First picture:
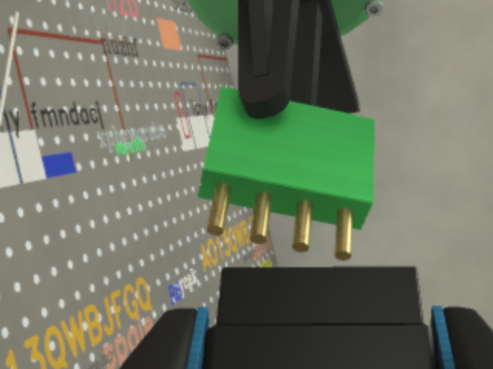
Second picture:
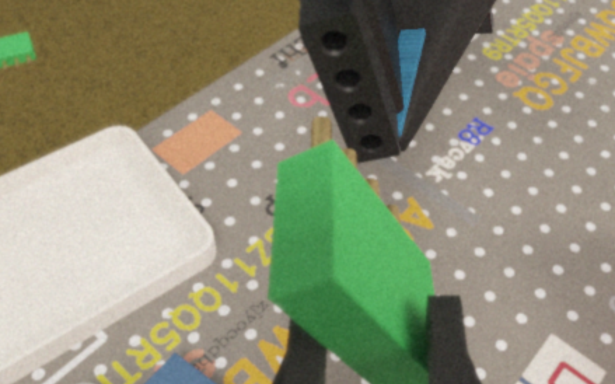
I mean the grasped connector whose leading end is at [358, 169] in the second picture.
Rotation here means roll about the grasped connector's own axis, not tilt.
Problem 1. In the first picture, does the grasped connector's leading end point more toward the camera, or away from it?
Toward

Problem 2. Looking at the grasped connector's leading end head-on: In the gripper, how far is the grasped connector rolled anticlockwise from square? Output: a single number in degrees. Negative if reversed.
-28

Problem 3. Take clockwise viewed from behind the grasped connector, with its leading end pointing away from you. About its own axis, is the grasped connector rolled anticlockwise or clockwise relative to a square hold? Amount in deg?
Anticlockwise, 28°
